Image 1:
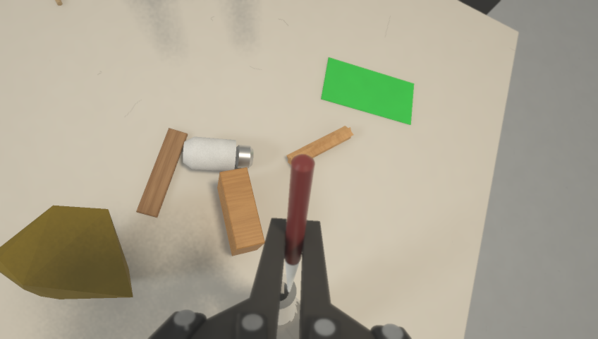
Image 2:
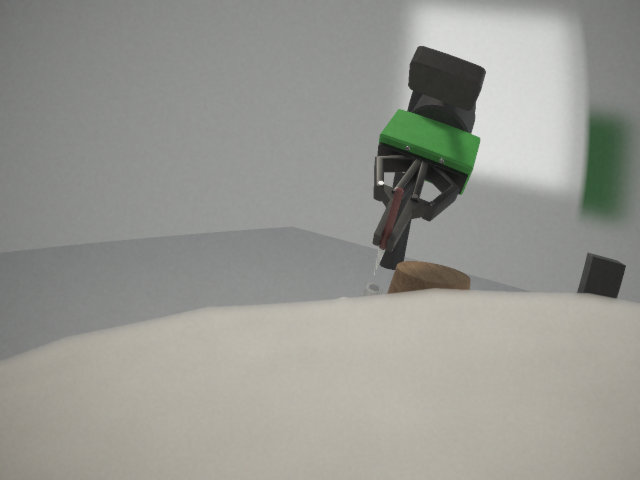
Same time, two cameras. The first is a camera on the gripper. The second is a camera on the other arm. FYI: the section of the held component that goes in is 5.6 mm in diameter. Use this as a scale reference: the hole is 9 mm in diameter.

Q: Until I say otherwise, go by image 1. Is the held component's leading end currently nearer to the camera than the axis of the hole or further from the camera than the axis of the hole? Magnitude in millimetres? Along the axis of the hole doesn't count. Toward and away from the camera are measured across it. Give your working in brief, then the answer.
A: Image 1: tip at (289, 290), hole at (278, 290)
Image 2: tip at (373, 274), hole at (374, 287)
Let g be the gap along the axis, d the offset away from image 1's camera, and s the offset to the right in image 1
s ≈ 4.3 mm
In image 1 it looks -0.1 mm out along the axis: 0.29 g + 0.96 d - 0.04 s = -0.1
In image 2 it looks 10.3 mm out along the axis: 0.82 g - 0.58 d + 0.03 s = 10.3
Solving: g = 10.3 mm, d = -3.0 mm
So: nearer, 3.0 mm

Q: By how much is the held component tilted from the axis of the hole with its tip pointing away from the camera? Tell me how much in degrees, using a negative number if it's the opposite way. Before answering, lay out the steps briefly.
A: If it were straight, the held component would be seen about 17° from end-on
It's seen about 23° from end-on
Its tail end leans 23 - 17 = 6° further from the camera, so its tip points nearer to the camera
So: -6

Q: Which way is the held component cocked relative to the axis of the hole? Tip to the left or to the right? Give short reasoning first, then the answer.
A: Tip at (289, 290)
50 mm back along its center line: (296, 224)
If it were straight, that would be at (291, 239)
The difference has a component of 4.4 px to the right
At about 3.28 px/mm, that's 4.4 / 3.28 = 1.3 mm
Its tail end leans asin(1.3 / 50) = 1° that way, so its tip points to the left
So: left

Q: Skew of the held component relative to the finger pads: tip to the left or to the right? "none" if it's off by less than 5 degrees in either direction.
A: none
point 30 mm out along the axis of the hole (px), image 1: (278, 265)
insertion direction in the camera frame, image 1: [-0.04, 0.56, 0.83]
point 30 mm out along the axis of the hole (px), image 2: (385, 258)
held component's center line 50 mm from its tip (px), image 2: (389, 224)
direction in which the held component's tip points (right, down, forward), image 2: [-0.15, 0.81, 0.57]
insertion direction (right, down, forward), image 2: [-0.21, 0.84, 0.50]
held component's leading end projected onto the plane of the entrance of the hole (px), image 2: (370, 283)
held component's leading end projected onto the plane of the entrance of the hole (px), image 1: (288, 298)
